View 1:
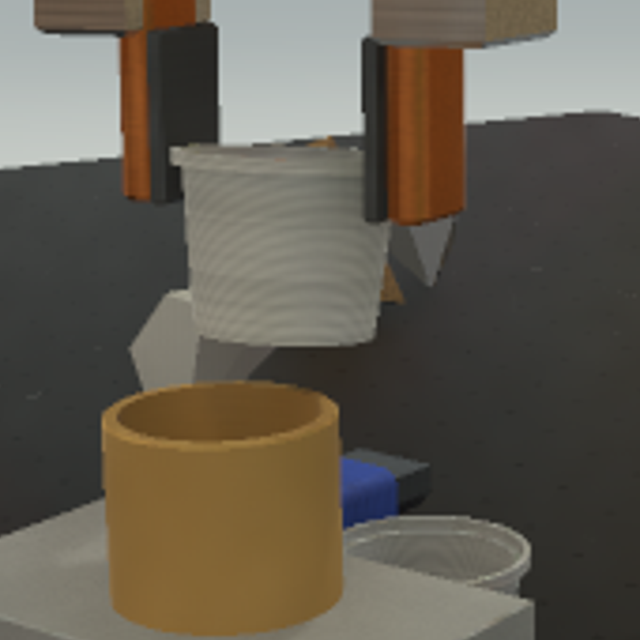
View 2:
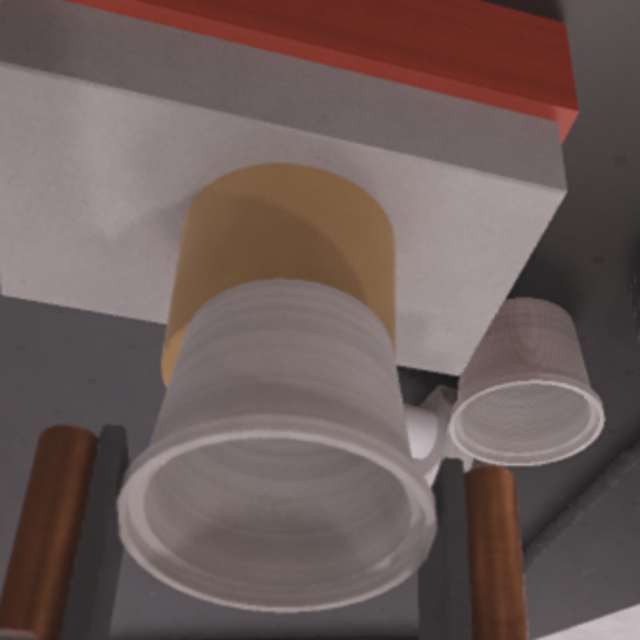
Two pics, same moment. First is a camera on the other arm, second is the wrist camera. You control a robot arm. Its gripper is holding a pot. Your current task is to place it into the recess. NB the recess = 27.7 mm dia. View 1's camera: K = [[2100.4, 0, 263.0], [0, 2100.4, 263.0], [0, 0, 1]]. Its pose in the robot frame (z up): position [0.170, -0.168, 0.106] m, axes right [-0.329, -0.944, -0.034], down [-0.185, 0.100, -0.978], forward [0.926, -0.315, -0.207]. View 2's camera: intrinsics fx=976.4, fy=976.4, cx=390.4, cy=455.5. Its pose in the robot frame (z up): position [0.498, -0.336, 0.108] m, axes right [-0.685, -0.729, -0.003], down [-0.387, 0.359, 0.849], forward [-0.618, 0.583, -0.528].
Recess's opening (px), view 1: (219, 411)
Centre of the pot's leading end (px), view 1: (283, 332)
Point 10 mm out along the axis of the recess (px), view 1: (216, 339)
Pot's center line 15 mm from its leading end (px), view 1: (287, 225)
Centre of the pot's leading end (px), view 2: (289, 359)
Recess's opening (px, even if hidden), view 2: (279, 382)
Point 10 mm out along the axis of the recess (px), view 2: (274, 443)
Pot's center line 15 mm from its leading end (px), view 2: (283, 456)
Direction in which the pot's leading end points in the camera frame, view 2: [-0.02, -0.78, 0.62]
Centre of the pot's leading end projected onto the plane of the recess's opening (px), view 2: (292, 310)
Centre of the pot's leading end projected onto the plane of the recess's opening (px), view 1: (285, 385)

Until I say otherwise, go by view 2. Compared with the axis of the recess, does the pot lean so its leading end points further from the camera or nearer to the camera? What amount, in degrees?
Further, 7 degrees

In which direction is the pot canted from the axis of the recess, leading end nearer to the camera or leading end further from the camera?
Further

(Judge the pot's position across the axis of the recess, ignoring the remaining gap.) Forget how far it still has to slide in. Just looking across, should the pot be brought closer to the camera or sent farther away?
farther away
